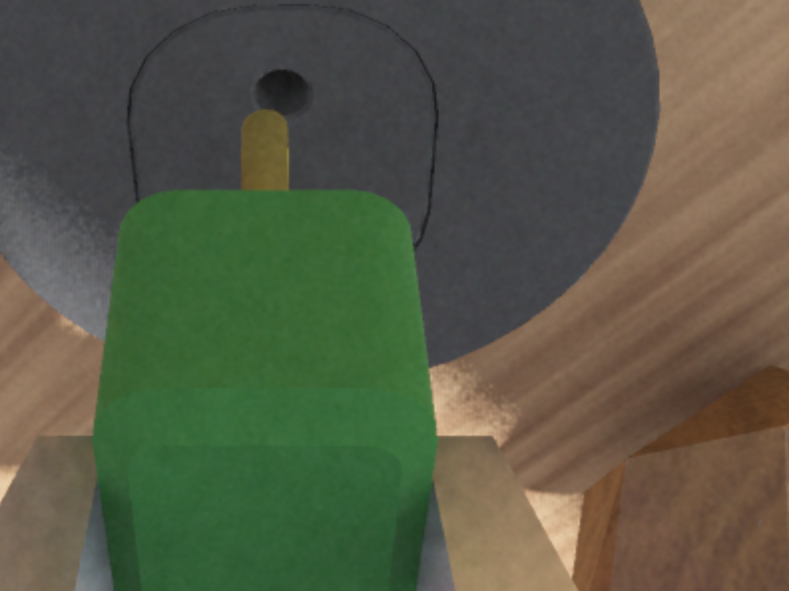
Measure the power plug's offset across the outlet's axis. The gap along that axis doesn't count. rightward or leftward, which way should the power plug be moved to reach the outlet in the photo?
rightward
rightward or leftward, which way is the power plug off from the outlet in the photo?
leftward
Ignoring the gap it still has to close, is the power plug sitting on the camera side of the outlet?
Yes
